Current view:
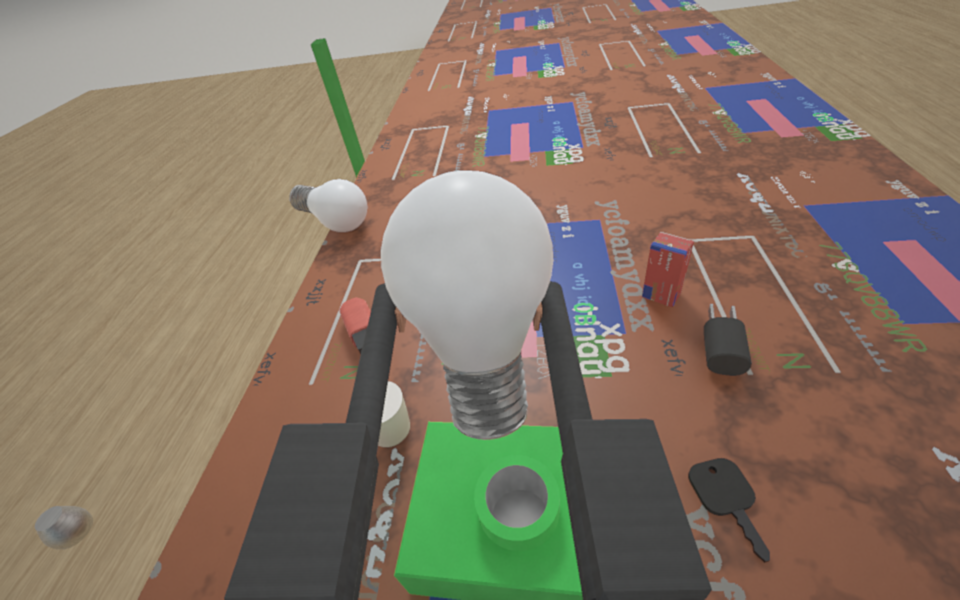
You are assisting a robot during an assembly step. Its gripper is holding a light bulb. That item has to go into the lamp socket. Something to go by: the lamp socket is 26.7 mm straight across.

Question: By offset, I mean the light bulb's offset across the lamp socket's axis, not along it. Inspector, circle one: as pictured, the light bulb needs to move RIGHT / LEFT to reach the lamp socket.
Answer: Right
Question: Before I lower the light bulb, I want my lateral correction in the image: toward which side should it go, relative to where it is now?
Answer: The right.
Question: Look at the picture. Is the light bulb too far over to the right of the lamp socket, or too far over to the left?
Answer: left
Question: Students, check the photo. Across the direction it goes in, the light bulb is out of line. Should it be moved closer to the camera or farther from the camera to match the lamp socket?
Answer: Closer
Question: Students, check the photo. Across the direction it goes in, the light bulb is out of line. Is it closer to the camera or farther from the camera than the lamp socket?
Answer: Farther
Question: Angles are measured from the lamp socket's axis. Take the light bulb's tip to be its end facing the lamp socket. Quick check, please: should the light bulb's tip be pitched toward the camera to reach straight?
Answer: No
